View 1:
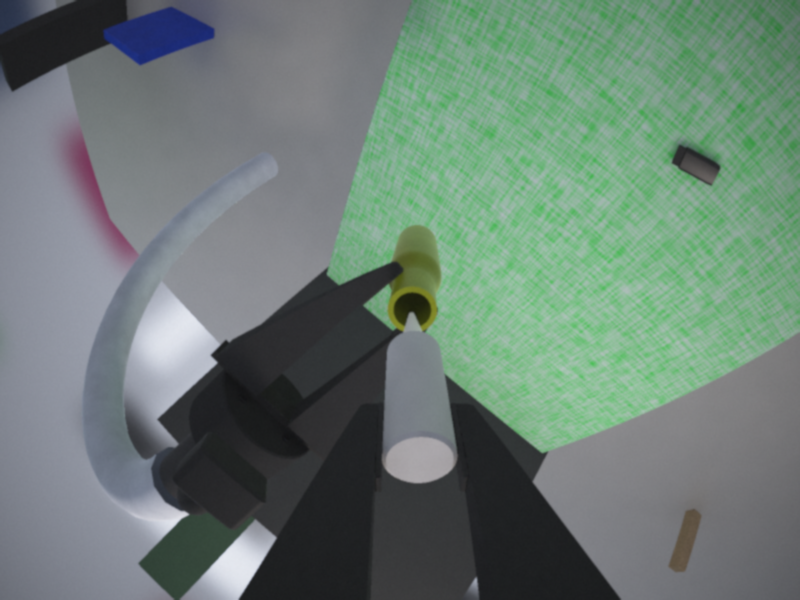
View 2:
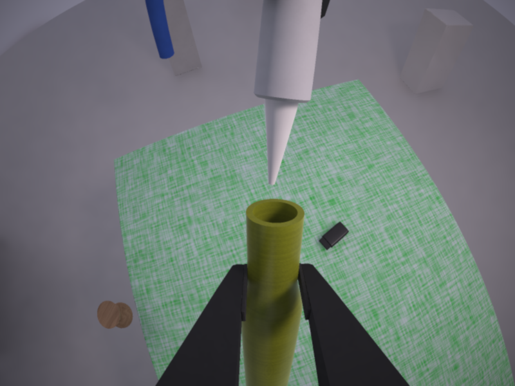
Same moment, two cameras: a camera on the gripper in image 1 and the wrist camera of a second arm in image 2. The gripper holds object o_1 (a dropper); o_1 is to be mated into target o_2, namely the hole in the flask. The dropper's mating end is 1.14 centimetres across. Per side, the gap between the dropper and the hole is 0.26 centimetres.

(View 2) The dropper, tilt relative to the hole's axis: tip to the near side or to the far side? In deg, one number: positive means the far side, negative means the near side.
0
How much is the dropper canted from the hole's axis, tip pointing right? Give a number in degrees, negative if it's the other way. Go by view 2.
-6
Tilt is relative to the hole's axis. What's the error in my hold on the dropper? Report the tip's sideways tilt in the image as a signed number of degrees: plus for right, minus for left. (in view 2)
-6°
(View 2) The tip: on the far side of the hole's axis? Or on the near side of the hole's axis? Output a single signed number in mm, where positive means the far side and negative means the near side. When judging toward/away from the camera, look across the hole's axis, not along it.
1.2
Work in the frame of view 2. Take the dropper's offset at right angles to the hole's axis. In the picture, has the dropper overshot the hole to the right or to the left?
It has overshot to the left.
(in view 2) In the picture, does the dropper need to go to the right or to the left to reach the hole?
It needs to go to the right.
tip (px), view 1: (411, 314)
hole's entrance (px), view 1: (412, 310)
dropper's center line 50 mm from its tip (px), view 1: (415, 387)
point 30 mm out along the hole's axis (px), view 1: (410, 339)
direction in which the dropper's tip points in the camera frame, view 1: [0.00, -0.41, 0.91]
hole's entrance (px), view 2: (275, 211)
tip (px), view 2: (271, 183)
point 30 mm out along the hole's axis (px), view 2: (277, 130)
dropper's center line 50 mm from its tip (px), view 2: (288, 38)
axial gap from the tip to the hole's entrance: 10.6 mm
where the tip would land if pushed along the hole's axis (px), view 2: (270, 209)
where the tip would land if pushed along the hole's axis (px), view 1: (412, 305)
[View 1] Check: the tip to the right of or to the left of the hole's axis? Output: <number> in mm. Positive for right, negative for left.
-0.1
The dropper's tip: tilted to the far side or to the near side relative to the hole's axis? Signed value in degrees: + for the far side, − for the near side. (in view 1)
-4
